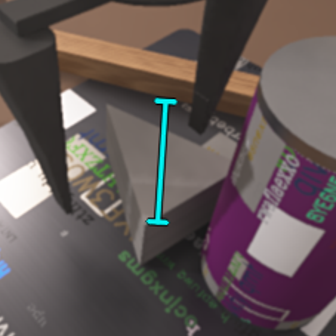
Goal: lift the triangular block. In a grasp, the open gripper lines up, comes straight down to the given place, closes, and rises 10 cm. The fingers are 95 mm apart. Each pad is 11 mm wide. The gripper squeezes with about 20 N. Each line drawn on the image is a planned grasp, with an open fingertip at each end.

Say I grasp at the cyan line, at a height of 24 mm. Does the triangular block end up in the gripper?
No.
